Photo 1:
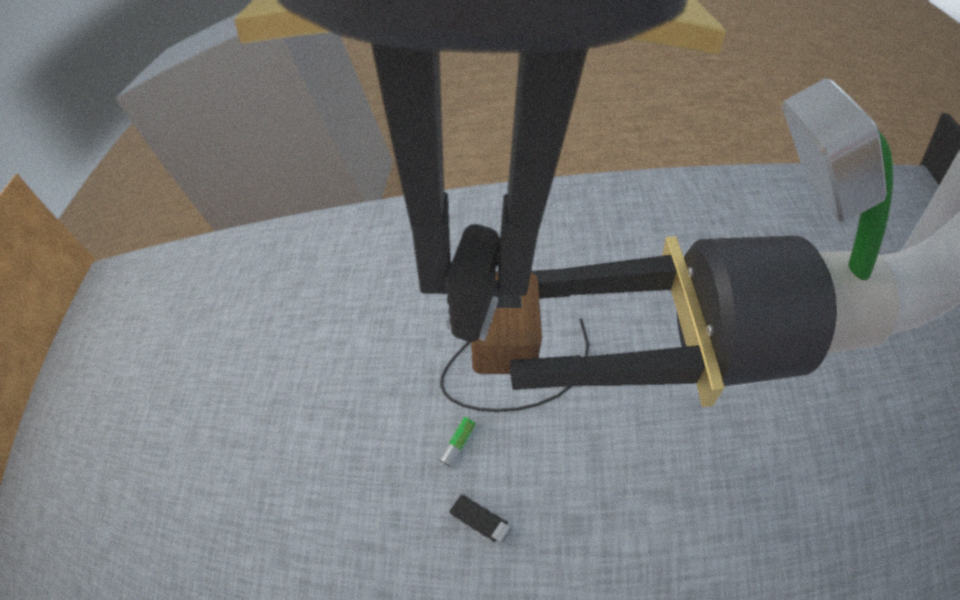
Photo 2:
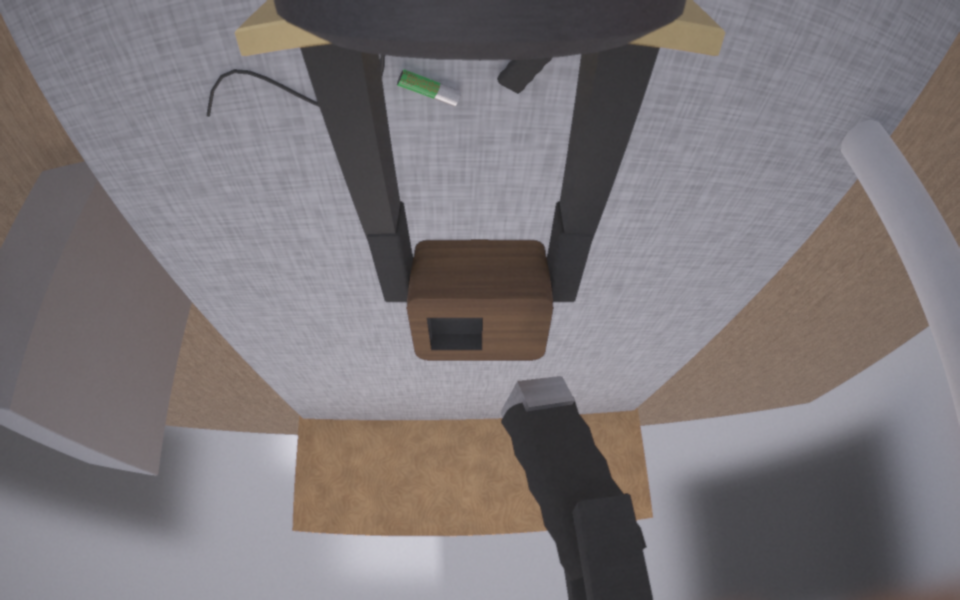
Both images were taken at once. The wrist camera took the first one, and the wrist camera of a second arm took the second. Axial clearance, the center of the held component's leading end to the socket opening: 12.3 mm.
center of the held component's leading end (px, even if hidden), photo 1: (472, 317)
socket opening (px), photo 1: (503, 293)
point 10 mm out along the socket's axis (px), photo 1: (504, 278)
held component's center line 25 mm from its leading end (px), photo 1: (472, 295)
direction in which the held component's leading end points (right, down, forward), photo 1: [-0.02, 0.34, 0.94]
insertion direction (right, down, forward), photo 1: [0.01, 0.62, 0.78]
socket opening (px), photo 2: (455, 334)
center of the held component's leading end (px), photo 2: (530, 393)
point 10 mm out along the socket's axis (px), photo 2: (454, 362)
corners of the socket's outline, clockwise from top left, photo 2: (426, 317), (482, 317), (482, 350), (430, 350)
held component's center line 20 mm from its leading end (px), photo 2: (556, 449)
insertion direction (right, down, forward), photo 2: [0.00, -0.75, 0.67]
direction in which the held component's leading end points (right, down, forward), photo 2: [-0.31, -0.69, 0.65]
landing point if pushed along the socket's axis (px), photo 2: (528, 359)
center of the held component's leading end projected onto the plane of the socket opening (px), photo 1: (472, 335)

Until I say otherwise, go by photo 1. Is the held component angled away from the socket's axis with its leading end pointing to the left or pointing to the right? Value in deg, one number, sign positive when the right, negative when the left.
-2

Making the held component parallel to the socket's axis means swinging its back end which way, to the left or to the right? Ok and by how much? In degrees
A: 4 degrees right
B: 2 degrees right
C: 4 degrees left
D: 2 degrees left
D

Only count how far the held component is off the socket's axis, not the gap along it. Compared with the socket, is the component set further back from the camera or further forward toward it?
Further forward

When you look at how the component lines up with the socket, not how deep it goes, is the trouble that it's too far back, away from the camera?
No

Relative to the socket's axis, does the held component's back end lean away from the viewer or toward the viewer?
toward

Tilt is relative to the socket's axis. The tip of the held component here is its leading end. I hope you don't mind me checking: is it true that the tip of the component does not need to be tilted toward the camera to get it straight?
No

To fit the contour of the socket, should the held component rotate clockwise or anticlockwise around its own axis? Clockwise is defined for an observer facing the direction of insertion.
anticlockwise

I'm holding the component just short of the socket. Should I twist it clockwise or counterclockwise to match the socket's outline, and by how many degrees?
Counterclockwise, 17 degrees.

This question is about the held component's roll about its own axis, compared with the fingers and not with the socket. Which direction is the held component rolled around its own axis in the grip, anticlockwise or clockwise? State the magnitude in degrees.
clockwise, 17 degrees

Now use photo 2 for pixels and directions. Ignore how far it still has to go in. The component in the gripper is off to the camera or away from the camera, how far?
Away from the camera, 14 mm.

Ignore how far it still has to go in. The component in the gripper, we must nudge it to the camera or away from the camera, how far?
To the camera, 14 mm.
